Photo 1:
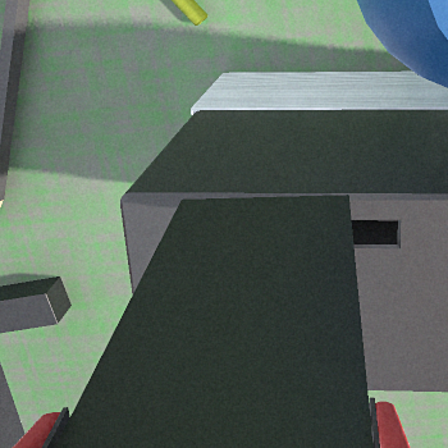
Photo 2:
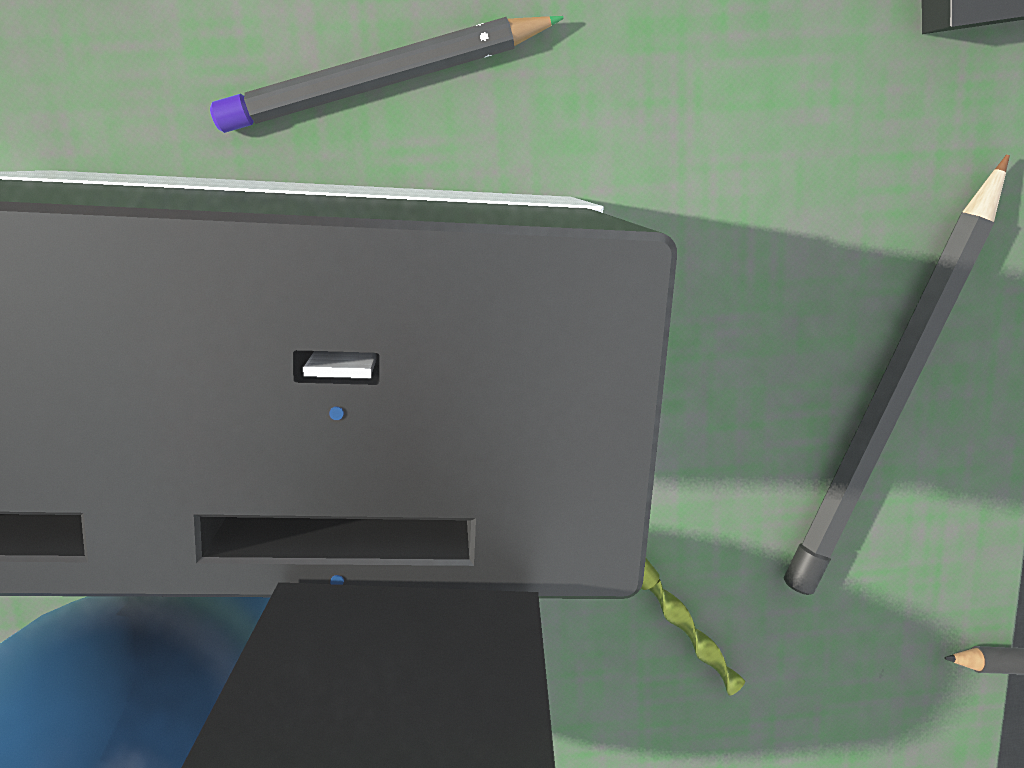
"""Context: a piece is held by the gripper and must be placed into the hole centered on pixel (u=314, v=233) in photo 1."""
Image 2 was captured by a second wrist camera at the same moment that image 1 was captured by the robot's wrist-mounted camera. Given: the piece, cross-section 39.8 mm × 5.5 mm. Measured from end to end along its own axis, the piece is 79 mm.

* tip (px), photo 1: [266, 206]
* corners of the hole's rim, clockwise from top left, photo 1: [232, 221], [398, 222], [397, 246], [233, 244]
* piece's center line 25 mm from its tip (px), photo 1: [252, 273]
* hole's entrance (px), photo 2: [337, 540]
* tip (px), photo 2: [408, 602]
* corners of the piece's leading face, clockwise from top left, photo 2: [278, 581], [538, 591], [536, 623], [279, 613]
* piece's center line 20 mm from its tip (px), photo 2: [392, 681]
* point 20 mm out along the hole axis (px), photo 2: [318, 609]
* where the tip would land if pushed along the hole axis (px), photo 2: [409, 593]
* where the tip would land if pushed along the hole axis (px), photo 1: [268, 201]
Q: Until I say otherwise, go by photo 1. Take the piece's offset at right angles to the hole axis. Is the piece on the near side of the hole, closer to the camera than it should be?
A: Yes
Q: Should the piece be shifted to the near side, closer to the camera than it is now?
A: No
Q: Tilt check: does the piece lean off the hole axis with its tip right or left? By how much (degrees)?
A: left, 4°
